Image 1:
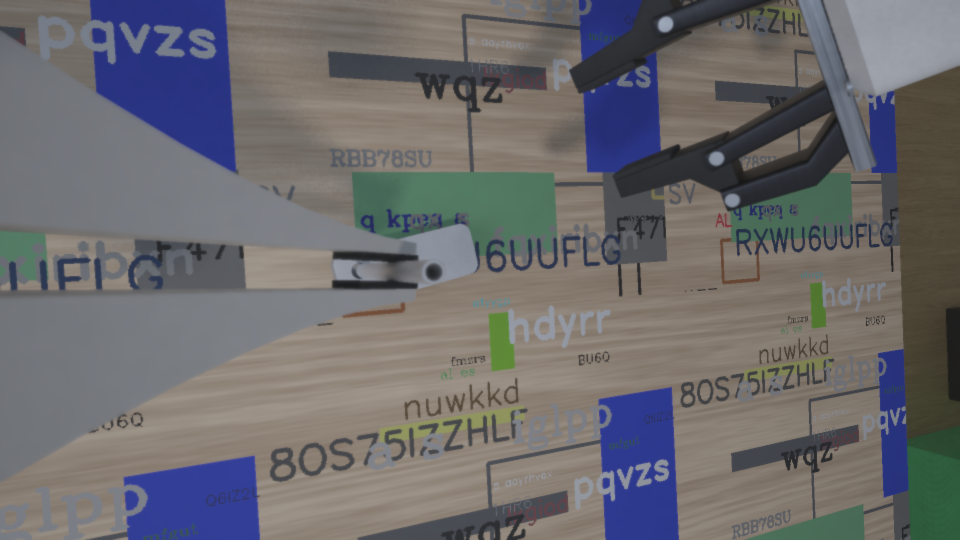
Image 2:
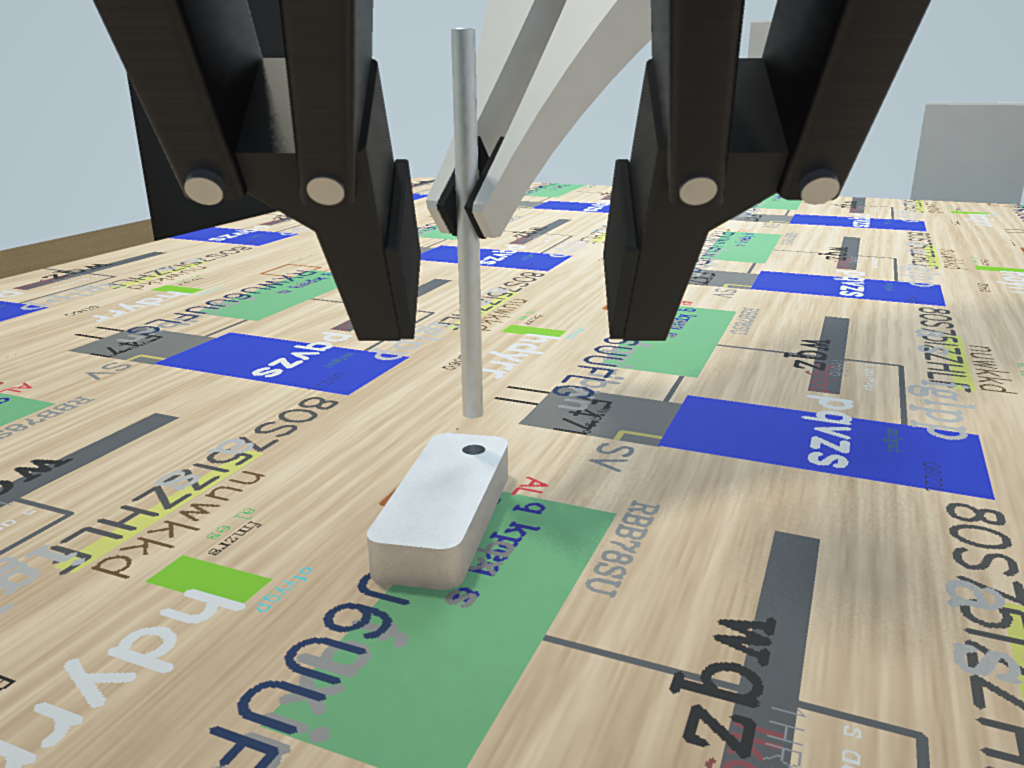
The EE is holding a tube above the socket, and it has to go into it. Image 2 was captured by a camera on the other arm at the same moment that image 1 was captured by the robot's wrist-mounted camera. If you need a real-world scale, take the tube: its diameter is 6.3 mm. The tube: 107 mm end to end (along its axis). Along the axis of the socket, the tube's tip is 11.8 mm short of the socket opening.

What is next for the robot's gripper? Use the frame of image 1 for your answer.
It's lined up and straight, so slide it straight in.
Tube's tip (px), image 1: [363, 270]
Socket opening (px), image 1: [359, 270]
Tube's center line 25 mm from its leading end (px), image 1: [374, 271]
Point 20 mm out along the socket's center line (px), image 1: [367, 271]
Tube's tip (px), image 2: [473, 414]
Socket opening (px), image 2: [473, 449]
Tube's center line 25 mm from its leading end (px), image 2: [470, 335]
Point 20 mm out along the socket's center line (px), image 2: [472, 389]
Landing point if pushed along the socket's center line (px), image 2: [474, 449]
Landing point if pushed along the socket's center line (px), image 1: [359, 270]
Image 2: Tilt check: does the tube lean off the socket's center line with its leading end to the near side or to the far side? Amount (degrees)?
0°
